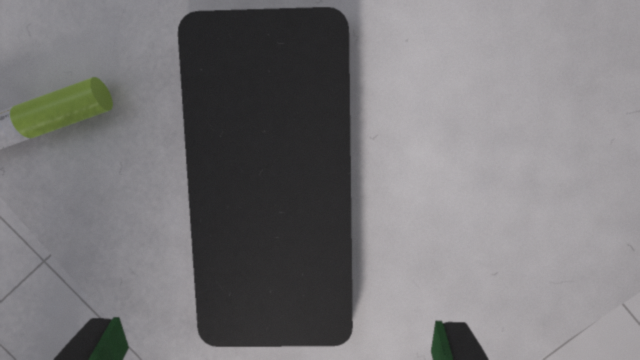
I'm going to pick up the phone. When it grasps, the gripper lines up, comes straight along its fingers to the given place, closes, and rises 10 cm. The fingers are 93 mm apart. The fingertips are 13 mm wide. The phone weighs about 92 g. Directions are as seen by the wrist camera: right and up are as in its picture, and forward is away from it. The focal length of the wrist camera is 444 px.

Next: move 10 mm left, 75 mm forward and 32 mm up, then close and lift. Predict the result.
It's held firmly, and lifts cleanly.

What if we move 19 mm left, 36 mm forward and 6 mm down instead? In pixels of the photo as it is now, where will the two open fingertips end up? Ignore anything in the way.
[117, 316] and [358, 318]
